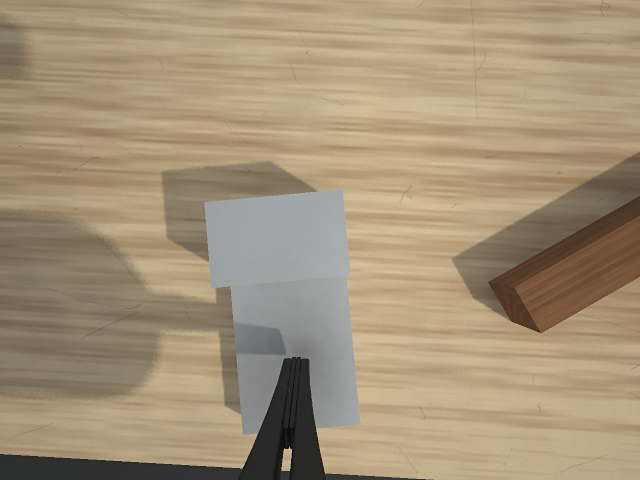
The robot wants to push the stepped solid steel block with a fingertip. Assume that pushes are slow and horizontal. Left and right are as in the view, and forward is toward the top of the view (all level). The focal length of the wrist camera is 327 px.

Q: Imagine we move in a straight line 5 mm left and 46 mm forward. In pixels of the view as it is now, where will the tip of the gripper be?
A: (285, 253)

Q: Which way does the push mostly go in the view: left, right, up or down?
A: up

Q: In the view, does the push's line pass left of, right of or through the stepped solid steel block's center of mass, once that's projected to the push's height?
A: Through it

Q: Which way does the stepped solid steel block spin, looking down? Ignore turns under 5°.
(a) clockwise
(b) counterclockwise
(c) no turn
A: c

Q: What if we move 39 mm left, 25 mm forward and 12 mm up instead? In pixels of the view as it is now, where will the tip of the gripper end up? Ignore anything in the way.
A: (189, 310)

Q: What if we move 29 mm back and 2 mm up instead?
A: (296, 441)

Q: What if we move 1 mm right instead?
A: (299, 366)

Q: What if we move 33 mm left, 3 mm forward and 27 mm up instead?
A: (189, 384)

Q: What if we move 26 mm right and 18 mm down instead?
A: (355, 352)
